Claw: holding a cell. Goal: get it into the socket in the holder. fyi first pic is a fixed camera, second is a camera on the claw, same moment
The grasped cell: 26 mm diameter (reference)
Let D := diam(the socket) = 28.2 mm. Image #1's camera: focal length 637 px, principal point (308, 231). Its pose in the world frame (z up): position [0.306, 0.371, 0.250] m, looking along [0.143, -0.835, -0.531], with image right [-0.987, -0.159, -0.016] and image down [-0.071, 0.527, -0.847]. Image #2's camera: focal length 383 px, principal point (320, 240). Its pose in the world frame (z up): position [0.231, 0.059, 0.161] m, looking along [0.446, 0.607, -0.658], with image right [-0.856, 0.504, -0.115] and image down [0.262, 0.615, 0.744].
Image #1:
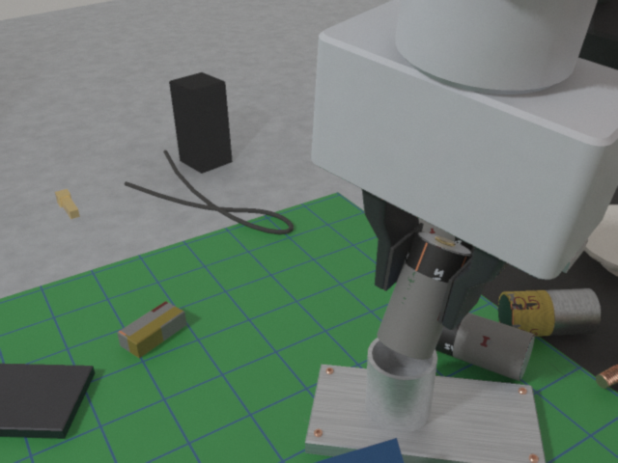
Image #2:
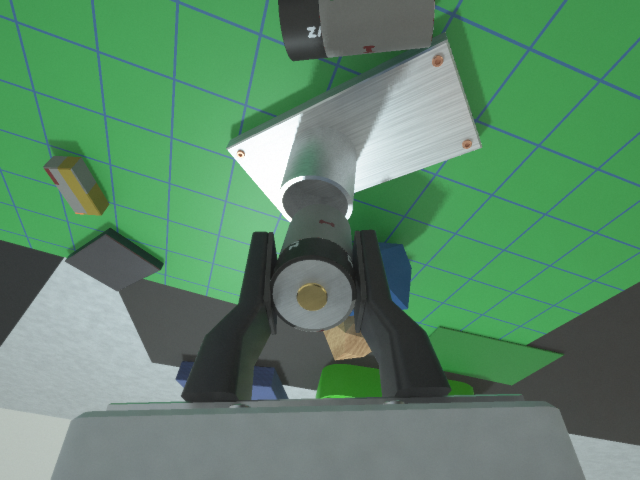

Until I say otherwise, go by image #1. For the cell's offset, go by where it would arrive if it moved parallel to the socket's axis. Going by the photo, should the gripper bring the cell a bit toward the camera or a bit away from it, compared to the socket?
A bit away from the camera, 6.0 mm.
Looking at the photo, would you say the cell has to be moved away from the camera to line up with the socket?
Yes
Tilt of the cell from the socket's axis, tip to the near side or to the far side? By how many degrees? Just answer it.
Near side, 21°
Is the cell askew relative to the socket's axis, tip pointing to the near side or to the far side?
Near side
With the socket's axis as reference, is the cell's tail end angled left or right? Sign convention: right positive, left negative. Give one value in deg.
16
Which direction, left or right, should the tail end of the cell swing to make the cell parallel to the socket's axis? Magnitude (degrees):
Left, 16°
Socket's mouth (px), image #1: (402, 354)
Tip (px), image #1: (404, 345)
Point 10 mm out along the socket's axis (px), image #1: (403, 338)
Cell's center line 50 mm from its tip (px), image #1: (444, 242)
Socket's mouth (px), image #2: (314, 205)
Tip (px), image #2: (319, 233)
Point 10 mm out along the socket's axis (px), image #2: (311, 222)
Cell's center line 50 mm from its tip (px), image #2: (312, 295)
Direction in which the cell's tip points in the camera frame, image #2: [0.04, -0.38, 0.92]
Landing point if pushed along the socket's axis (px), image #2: (322, 214)
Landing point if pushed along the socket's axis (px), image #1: (402, 363)
